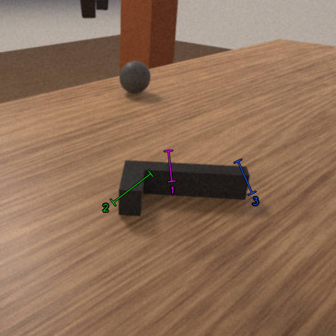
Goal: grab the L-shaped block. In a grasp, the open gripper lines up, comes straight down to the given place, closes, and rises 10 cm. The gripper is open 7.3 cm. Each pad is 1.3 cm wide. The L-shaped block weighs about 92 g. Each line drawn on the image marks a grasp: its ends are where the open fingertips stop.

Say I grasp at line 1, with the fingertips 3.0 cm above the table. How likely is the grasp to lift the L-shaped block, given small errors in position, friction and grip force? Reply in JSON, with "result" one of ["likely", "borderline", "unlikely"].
{"result": "unlikely"}
